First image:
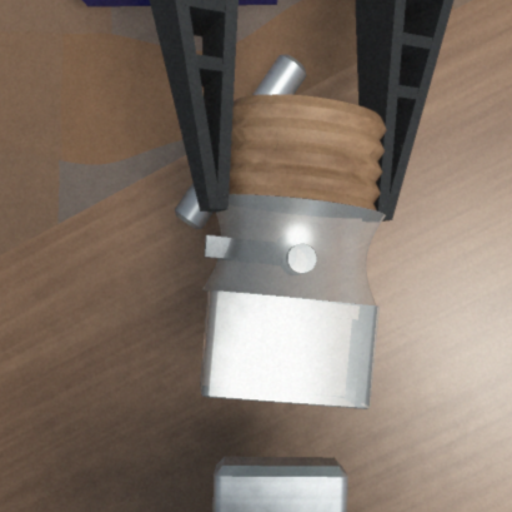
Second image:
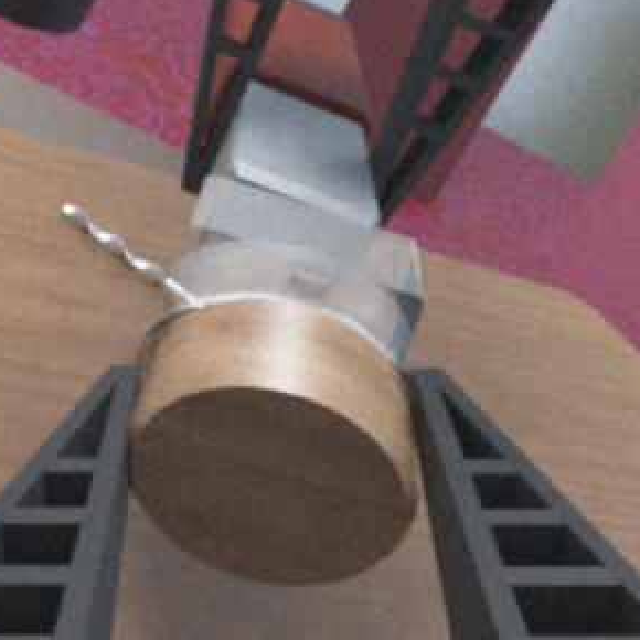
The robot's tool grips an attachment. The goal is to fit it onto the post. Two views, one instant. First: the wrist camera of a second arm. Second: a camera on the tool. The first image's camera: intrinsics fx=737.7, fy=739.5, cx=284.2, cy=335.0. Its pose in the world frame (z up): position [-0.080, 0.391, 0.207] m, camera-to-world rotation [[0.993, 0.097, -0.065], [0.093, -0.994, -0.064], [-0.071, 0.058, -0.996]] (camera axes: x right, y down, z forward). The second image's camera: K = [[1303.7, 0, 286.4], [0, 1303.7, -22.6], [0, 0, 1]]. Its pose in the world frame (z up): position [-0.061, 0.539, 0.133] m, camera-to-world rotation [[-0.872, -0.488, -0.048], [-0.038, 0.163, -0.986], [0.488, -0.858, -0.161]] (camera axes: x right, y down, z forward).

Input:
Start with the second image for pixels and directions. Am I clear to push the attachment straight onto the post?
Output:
Not yet. Tilt the attachment's back end 3° right and 3° farther from the camera, pivoting on its leading end. Twist it 5° clockwise, as seen from its back end. Then slide it straight on.
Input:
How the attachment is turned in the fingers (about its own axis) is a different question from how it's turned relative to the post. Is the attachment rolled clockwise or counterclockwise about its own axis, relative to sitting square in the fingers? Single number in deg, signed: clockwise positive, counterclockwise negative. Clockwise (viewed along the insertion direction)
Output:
17
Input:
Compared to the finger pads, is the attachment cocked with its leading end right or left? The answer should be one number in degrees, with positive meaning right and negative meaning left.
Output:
4
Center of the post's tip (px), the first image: (280, 461)
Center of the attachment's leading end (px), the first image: (281, 396)
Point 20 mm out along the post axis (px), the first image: (281, 353)
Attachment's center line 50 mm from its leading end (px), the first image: (306, 125)
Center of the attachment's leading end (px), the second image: (292, 265)
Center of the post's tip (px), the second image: (291, 228)
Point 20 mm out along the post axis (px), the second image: (293, 294)
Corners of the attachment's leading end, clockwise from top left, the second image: (207, 171), (419, 240), (375, 358), (168, 291)
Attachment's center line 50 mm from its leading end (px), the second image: (270, 473)
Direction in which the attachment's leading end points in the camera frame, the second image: [0.05, -0.19, 0.98]
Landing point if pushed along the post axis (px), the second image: (291, 228)
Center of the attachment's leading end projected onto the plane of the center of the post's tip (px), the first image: (280, 461)
